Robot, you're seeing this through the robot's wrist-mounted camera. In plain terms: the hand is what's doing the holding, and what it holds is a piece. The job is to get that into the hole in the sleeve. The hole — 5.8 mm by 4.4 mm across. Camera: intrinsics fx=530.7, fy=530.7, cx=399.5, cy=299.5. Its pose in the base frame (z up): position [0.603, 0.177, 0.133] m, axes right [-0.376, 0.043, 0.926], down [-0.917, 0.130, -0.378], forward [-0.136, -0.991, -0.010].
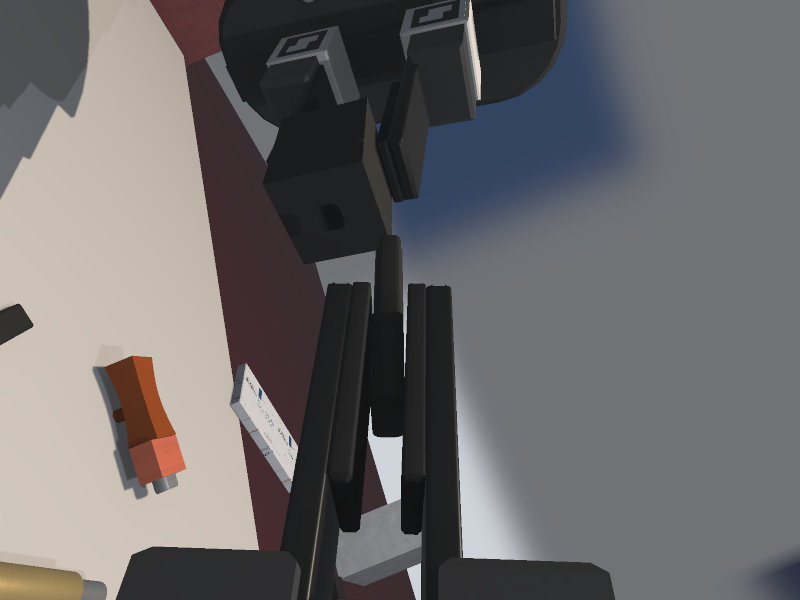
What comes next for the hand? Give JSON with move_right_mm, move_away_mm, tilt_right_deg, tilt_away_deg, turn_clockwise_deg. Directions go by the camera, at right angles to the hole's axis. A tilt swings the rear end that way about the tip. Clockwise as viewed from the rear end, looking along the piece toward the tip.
{"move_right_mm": -10.4, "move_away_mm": 3.5, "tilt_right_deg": 0, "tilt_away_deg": 0, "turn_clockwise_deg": -14}

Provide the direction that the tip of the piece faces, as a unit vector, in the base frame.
[0.57, -0.78, 0.26]

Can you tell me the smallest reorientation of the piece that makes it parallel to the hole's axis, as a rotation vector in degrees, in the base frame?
[0, 0, 0]

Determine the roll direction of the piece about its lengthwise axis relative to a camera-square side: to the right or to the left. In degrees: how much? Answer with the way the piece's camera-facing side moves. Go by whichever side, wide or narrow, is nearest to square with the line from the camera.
1° left

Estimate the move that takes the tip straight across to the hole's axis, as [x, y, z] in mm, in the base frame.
[2.3, -1.8, -10.6]

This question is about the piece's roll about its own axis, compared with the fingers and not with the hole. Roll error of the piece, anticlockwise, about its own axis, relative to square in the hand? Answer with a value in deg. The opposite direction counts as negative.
0

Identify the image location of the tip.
x=389, y=246

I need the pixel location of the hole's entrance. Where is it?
x=330, y=217

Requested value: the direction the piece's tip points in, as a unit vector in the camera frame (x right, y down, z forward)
[-0.01, -0.72, 0.69]

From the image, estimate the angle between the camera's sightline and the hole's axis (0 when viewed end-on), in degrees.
38

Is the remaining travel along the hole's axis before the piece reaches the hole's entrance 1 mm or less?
no

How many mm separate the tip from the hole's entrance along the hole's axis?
10.7 mm

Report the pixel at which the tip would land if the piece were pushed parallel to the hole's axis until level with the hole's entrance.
x=389, y=207

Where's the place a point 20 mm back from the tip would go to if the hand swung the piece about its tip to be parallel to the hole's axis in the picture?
x=388, y=341
